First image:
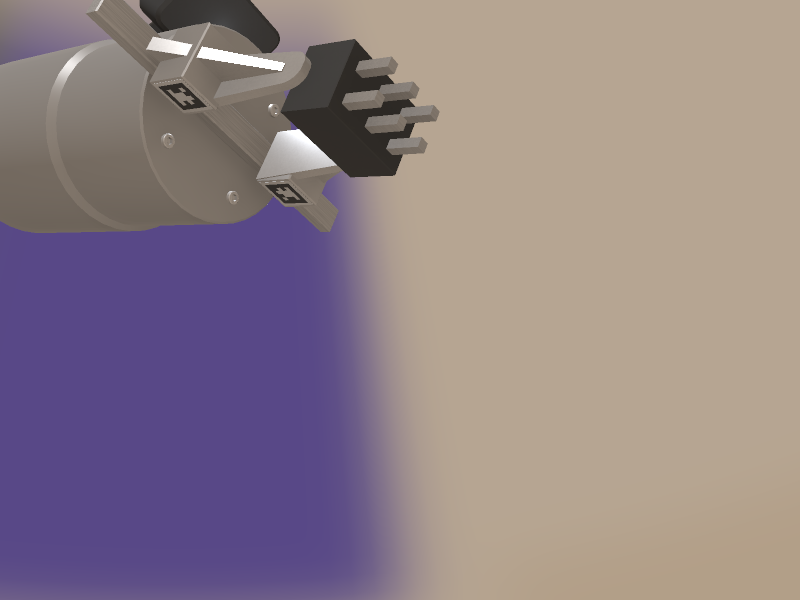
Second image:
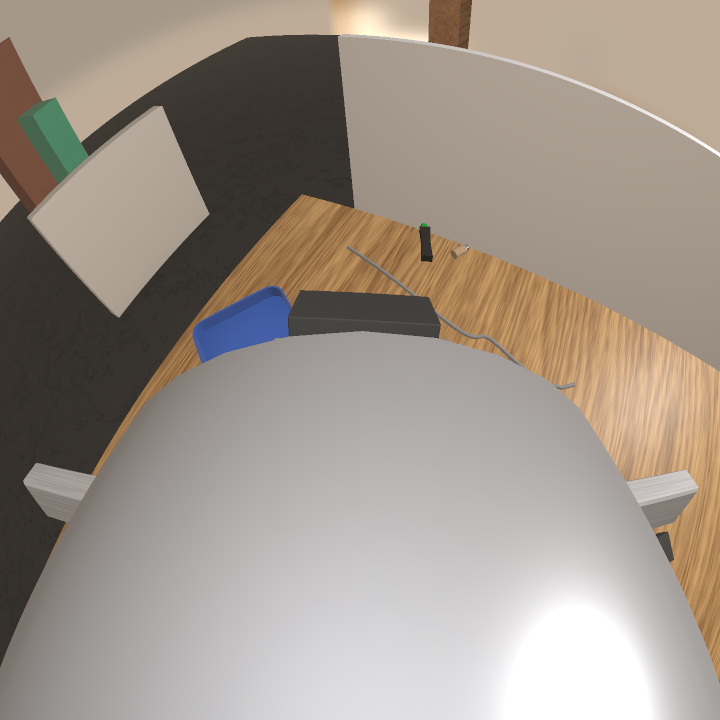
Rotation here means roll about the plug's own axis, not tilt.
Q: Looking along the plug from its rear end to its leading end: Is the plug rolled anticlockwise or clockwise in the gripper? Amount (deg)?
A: clockwise, 2.6 degrees

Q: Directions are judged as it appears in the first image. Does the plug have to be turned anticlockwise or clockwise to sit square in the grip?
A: clockwise

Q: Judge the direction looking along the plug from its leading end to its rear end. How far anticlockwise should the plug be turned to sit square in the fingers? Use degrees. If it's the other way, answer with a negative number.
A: -2.6
